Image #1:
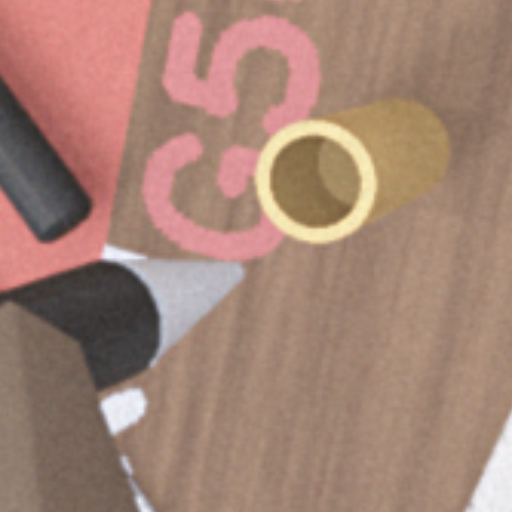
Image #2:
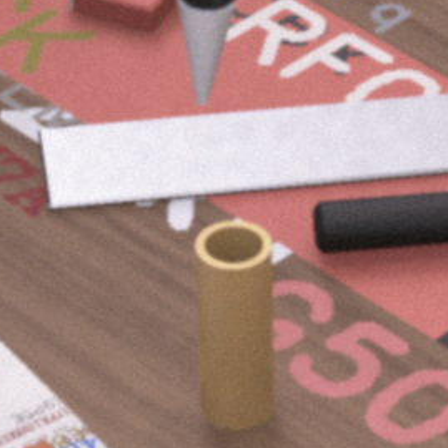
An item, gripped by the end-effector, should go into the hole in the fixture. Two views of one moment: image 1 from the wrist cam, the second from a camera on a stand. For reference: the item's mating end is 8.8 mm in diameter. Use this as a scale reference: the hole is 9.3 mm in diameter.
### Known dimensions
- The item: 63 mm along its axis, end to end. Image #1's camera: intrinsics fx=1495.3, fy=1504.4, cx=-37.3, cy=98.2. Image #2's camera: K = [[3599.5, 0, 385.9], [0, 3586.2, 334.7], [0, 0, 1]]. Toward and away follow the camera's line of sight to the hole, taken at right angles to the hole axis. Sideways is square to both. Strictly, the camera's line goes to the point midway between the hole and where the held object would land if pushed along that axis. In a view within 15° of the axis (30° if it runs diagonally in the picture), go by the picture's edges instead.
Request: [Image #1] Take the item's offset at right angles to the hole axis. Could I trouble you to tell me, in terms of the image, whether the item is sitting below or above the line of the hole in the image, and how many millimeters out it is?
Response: Below, 4.5 mm

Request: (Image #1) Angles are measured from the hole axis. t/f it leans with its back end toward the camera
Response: false

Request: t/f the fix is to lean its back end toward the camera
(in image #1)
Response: true

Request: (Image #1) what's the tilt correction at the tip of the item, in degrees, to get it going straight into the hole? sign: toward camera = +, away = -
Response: -11.1°
